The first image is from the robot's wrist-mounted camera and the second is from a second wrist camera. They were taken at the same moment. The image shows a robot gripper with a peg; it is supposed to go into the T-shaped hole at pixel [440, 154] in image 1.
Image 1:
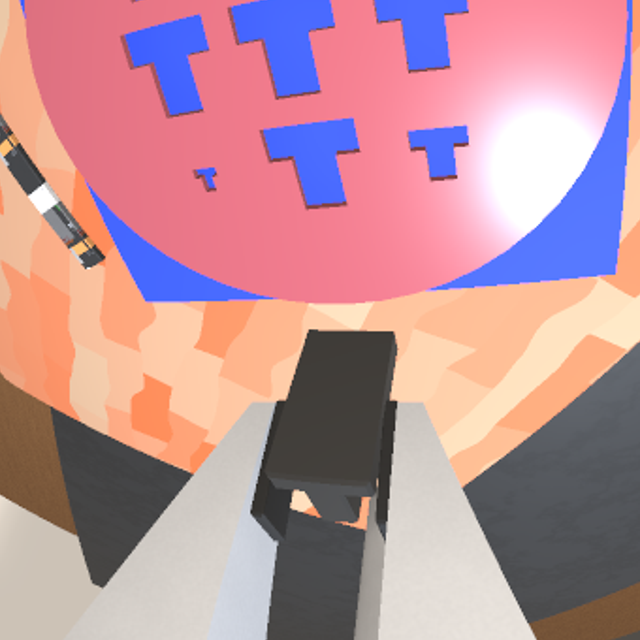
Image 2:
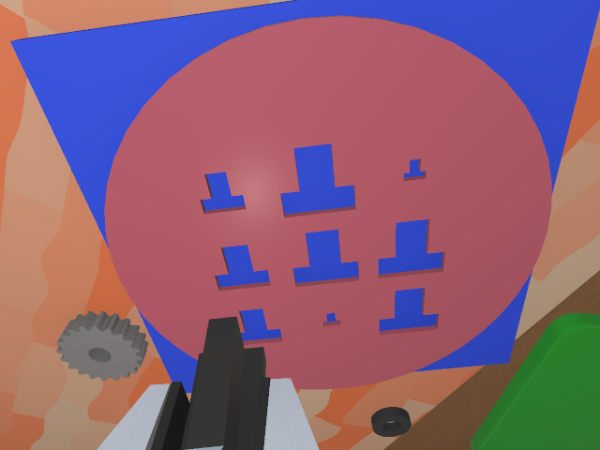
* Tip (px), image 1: (358, 356)
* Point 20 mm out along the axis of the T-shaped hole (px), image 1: (439, 184)
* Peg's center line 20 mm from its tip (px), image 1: (341, 436)
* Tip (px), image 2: (229, 339)
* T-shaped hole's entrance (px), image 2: (220, 193)
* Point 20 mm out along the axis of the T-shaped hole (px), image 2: (213, 215)
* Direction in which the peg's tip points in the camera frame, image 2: [-0.06, -0.54, 0.84]
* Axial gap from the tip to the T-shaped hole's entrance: 87 mm
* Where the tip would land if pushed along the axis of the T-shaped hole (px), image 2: (253, 188)
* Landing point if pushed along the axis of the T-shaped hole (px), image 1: (395, 159)

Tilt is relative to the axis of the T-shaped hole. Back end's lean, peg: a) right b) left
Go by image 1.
b

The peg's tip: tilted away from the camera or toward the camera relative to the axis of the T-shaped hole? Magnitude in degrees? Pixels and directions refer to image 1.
0.5 degrees toward

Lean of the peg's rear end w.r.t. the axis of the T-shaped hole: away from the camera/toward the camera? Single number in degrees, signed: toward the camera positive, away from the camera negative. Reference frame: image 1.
-0.5

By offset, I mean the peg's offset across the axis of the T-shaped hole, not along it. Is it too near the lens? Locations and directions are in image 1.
No
